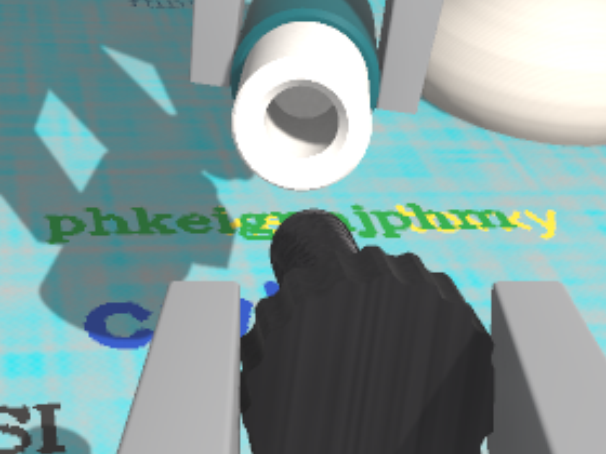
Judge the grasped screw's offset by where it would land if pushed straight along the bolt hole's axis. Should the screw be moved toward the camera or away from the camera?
toward the camera
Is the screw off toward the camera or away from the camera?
away from the camera
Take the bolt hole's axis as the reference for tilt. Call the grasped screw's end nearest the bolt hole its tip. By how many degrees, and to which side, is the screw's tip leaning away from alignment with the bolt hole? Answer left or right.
11 degrees, left
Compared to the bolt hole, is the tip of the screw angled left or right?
Left.
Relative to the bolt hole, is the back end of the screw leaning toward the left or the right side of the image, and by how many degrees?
Toward the right side, 11 degrees
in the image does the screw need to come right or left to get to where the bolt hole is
left
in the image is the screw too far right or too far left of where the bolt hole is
too far right
